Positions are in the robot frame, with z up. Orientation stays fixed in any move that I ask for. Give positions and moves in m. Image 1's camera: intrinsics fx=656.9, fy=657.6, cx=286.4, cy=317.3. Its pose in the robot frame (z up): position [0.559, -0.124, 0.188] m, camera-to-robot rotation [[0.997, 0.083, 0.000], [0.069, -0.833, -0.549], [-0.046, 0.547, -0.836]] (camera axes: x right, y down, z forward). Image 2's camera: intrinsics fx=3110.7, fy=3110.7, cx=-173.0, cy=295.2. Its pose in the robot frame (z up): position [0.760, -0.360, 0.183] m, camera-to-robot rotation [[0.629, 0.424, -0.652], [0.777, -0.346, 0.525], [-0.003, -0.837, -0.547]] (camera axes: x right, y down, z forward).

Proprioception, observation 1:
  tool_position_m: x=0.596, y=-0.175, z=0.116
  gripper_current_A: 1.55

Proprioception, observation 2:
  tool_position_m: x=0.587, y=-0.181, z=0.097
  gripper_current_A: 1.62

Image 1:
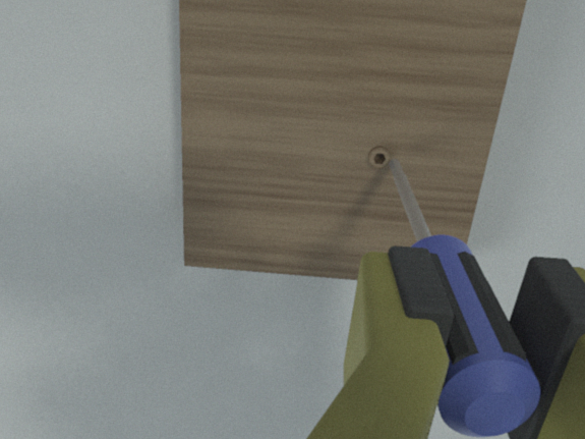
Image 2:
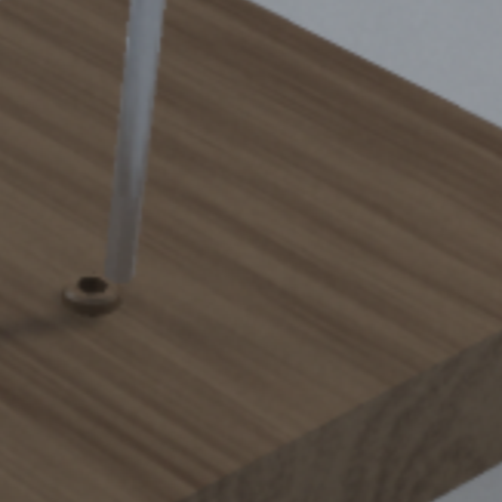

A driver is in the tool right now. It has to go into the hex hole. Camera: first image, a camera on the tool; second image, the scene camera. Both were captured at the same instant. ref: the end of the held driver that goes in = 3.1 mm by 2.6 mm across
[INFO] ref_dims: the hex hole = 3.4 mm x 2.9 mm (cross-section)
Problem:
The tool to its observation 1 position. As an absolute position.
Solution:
x=0.596, y=-0.175, z=0.116

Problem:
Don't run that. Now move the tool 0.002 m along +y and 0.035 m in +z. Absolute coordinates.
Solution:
x=0.587, y=-0.179, z=0.132

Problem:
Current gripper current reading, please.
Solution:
1.62 A
